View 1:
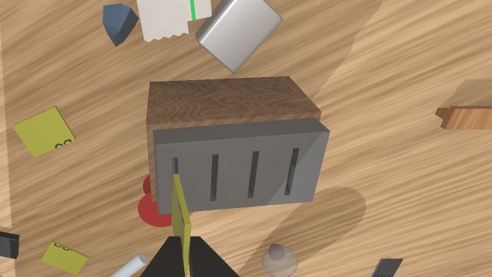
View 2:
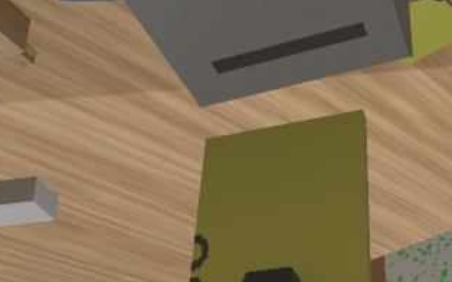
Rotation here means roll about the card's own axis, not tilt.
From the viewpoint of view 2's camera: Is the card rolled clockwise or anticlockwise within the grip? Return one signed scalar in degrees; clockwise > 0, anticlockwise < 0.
0
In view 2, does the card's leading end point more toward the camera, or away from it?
Away
